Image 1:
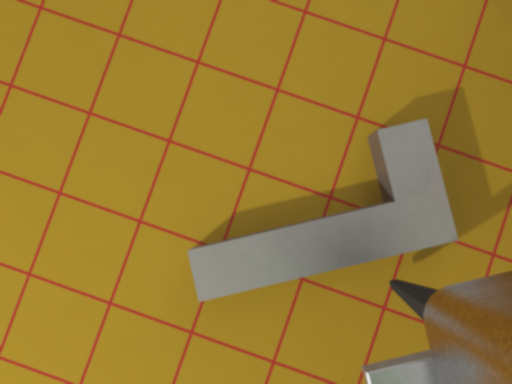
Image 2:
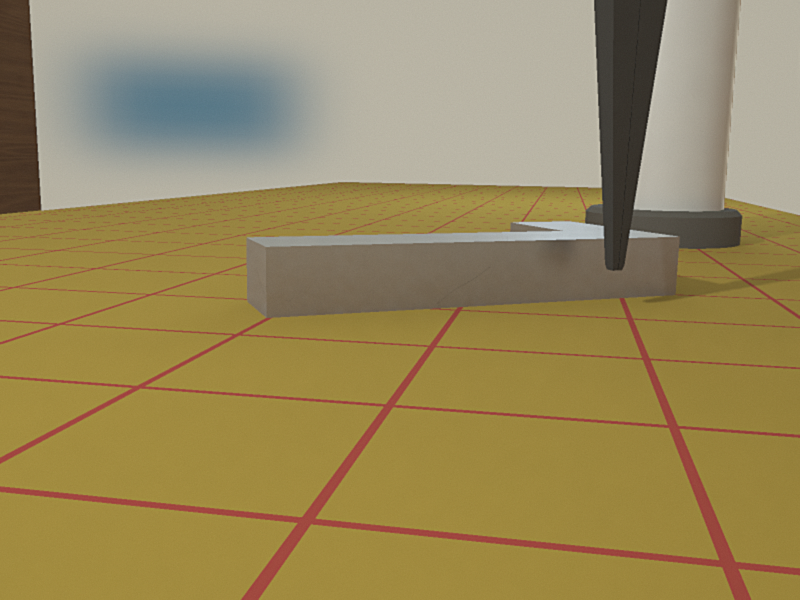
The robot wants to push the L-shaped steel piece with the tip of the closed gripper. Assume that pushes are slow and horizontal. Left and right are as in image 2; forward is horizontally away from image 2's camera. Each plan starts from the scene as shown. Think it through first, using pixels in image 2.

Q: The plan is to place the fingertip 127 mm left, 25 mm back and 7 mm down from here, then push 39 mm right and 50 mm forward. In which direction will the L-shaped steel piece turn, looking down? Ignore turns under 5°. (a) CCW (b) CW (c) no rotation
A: Center of mass: (496, 263)
Path: (201, 297) to (345, 275)
Looking along the push, its line passes 41 mm left of the center of mass.
Pushing on the left turns it clockwise.
Answer: b

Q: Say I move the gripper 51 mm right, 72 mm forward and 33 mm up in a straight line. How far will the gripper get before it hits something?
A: Path of the gripper's tip: (614, 269) to (699, 165)
Height above the table: 13 mm to 46 mm
Nothing is in the way.
Answer: All the way

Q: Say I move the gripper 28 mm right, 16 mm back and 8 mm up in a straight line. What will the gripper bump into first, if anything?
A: Path of the gripper's tip: (614, 269) to (724, 252)
Height above the table: 13 mm to 21 mm
Nothing is in the way.
Answer: Nothing
